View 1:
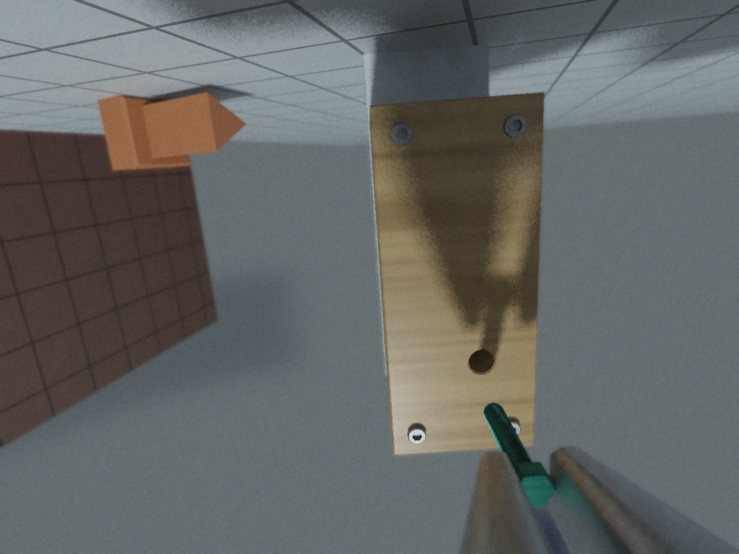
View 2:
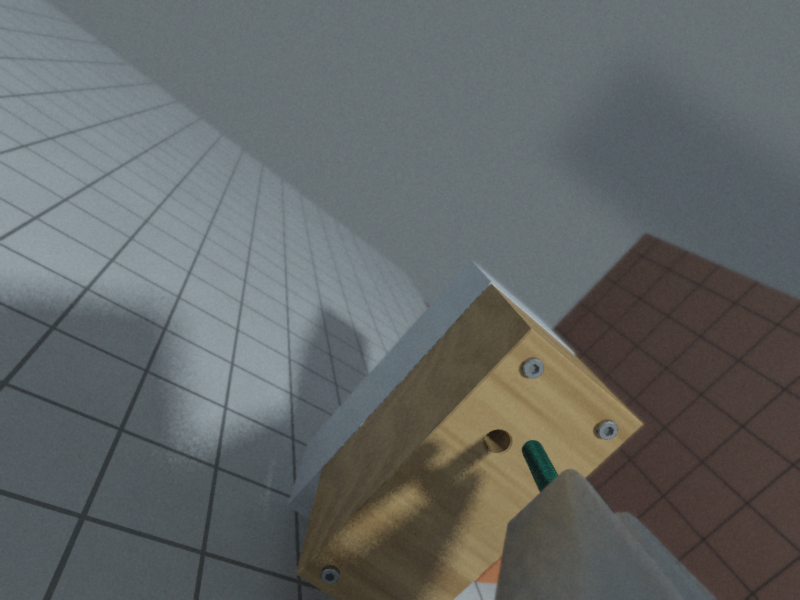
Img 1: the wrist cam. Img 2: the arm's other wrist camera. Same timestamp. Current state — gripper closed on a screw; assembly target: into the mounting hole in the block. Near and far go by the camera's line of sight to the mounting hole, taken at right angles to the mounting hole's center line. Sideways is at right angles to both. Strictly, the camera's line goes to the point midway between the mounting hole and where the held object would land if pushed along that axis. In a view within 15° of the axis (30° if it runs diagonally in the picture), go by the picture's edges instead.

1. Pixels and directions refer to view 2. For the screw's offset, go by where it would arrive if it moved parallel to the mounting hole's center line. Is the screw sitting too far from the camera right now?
No
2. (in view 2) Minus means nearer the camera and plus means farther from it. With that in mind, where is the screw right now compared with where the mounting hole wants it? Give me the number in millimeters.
-2.4 mm
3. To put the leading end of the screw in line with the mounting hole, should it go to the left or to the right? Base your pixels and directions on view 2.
left
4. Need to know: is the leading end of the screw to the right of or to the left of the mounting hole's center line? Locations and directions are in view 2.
right
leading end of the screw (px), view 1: (492, 411)
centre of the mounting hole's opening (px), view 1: (481, 361)
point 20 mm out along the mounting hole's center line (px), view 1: (511, 414)
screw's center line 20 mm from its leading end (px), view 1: (530, 484)
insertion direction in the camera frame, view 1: [-0.01, -0.26, 0.96]
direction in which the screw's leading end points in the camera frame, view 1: [-0.01, -0.26, 0.96]
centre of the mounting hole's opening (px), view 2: (497, 442)
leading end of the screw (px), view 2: (531, 449)
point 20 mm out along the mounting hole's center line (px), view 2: (523, 510)
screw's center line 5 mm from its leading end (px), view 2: (540, 465)
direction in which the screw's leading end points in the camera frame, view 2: [-0.01, -0.26, 0.96]
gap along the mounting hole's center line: 9.4 mm
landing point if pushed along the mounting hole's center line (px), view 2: (518, 422)
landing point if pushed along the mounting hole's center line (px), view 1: (481, 387)
